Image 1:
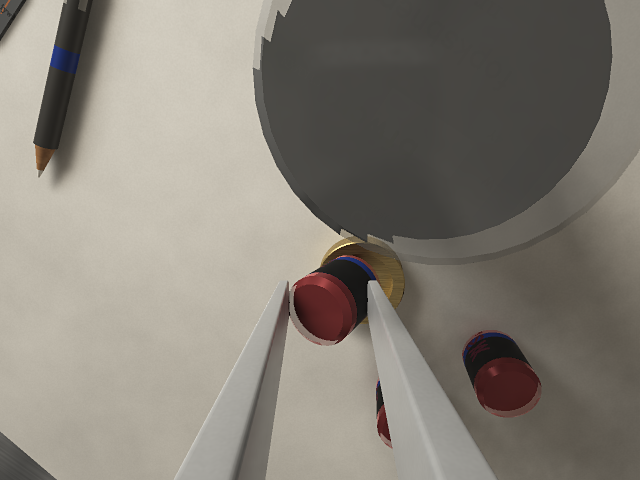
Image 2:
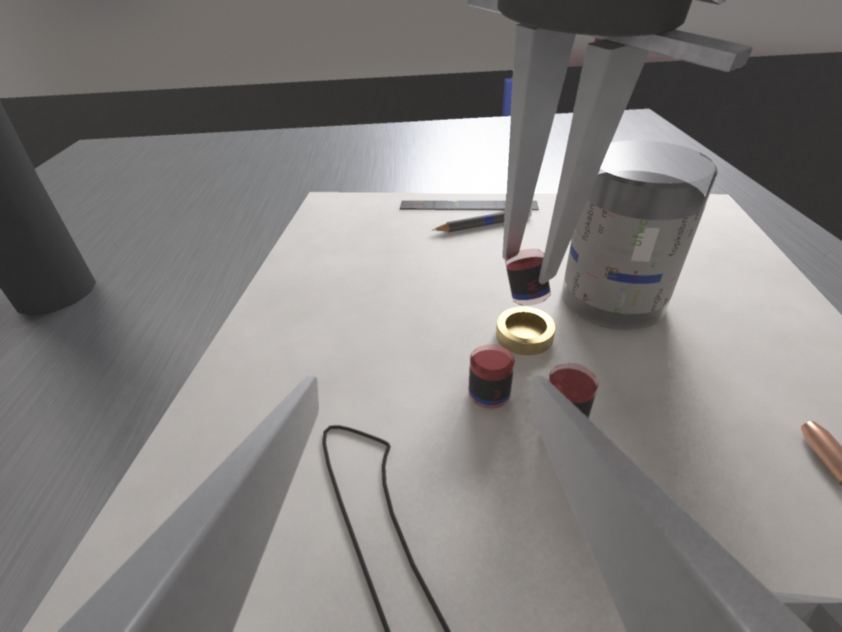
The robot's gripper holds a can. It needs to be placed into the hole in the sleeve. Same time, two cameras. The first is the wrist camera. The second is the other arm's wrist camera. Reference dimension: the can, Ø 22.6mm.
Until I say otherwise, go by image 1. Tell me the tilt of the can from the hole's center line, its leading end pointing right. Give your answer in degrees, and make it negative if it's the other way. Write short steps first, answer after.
Leading end at (353, 284)
20 mm back along its center line: (328, 303)
If it were straight, that would be at (351, 308)
The difference has a component of 23.5 px left
At about 3.15 px/mm, that's 23.5 / 3.15 = 7.5 mm
Its back end leans asin(7.5 / 20) = 22° that way, so its leading end points right
So: 22

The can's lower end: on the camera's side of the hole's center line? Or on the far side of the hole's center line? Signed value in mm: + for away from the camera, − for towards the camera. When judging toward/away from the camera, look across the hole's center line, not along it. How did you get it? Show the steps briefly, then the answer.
Image 1: leading end at (353, 284), hole at (360, 284)
Image 2: leading end at (532, 299), hole at (526, 324)
Let g be the gap along the axis, d the offset away from image 1's camera, and s the offset to the right in image 1
s ≈ -2.6 mm
In image 1 it looks 0.1 mm out along the axis: 0.37 g + 0.93 d + 0.02 s = 0.1
In image 2 it looks 15.1 mm out along the axis: 0.77 g - 0.5 d - 0.39 s = 15.1
Solving: g = 14.6 mm, d = -5.7 mm
So: -5.7

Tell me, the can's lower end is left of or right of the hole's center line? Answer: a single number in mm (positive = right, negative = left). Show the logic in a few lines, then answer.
Leading end at (353, 284), hole at (360, 284)
Gap along the axis ≈ 14.6 mm
Pushed straight in, it lands at (354, 270)
Its miss has a component of 6.5 px left
Scale that way ≈ 2.55 px/mm
Offset = 6.5 / 2.55 = 2.5 mm
So: -2.5
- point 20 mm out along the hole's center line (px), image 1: (359, 305)
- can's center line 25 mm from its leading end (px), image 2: (524, 259)
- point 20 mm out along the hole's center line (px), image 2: (529, 297)
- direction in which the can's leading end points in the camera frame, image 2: [0.26, 0.90, 0.34]
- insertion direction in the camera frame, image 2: [0.04, 0.78, 0.63]
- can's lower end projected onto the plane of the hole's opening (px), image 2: (529, 318)

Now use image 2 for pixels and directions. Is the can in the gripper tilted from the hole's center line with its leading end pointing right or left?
right

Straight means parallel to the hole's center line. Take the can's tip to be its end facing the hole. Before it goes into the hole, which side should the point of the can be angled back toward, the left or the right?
It should be angled back toward the left.

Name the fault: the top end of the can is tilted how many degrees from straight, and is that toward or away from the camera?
14 degrees away from the camera

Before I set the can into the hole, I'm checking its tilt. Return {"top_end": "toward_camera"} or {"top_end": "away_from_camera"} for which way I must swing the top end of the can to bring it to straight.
{"top_end": "toward_camera"}

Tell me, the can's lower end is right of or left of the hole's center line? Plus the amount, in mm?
right, 1.5 mm

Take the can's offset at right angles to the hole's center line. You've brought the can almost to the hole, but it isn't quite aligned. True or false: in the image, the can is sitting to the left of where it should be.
False
